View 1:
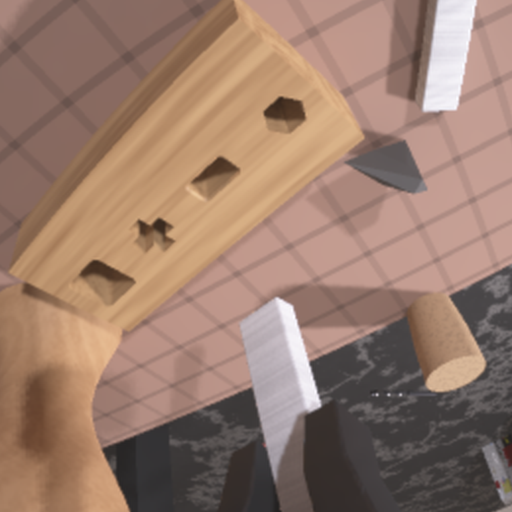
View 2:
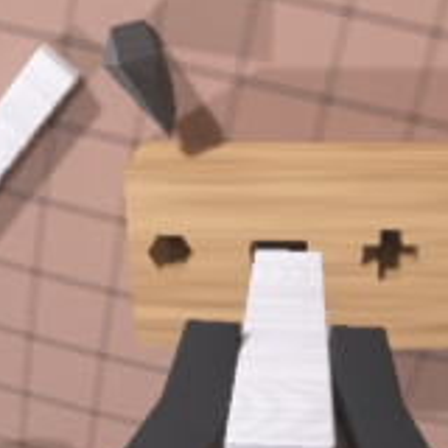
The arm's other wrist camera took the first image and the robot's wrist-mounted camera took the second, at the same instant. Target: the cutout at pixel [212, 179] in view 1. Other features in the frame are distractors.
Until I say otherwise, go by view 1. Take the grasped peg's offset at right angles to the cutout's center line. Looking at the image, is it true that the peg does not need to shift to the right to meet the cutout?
Yes
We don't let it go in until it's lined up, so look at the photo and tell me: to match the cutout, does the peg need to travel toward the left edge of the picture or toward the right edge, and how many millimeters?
Toward the left edge, 9.9 mm
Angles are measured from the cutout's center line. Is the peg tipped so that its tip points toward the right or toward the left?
Its tip points toward the left.
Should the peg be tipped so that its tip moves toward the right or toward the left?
Its tip should move toward the right.
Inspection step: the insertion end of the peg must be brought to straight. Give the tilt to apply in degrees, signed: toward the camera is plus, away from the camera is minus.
-4°
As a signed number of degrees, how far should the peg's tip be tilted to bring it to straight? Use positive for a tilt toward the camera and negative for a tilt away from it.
-4°
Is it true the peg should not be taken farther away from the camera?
Yes
